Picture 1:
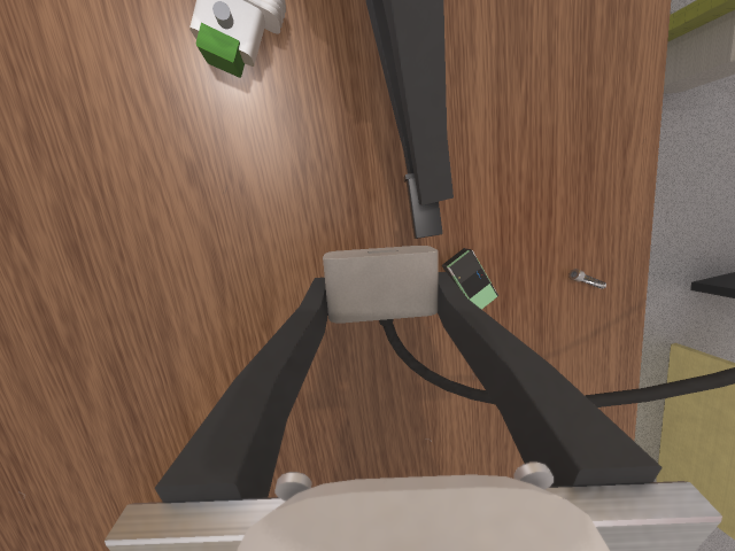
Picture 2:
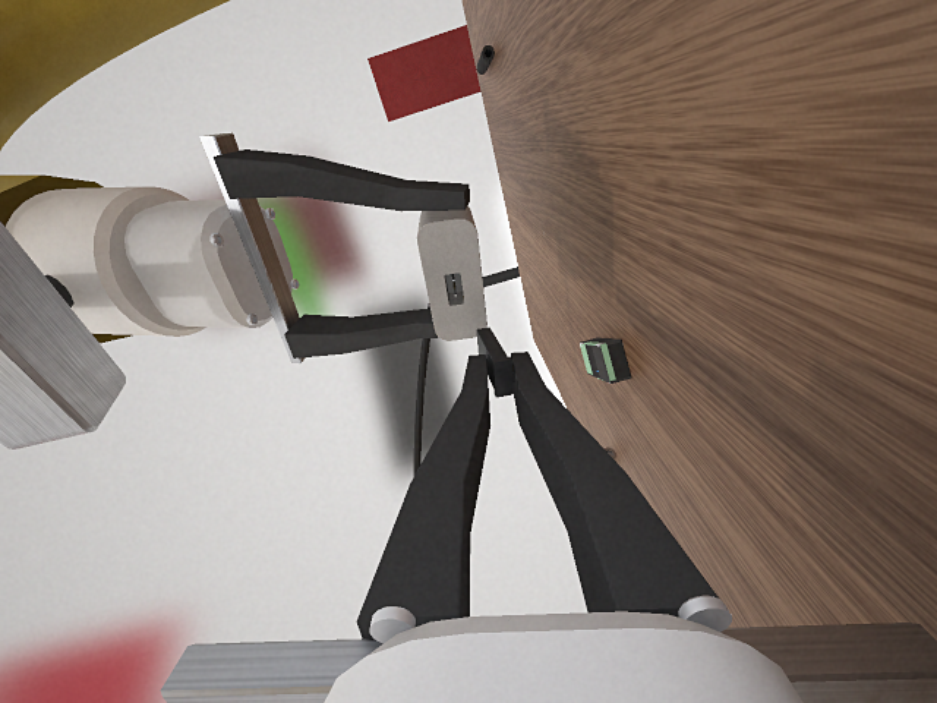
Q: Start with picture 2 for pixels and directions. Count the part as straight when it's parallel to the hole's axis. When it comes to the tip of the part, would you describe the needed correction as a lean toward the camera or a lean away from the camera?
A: Toward
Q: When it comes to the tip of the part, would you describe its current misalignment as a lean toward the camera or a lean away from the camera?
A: Away
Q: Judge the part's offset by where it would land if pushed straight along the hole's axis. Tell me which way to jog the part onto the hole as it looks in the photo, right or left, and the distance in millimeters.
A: Left, 8.1 millimeters
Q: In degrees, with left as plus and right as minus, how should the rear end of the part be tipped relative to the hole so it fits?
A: +7.9°
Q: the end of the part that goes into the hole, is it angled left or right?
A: left
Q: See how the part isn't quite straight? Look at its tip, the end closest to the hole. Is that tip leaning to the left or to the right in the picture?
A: Left
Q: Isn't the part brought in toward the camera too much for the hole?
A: No
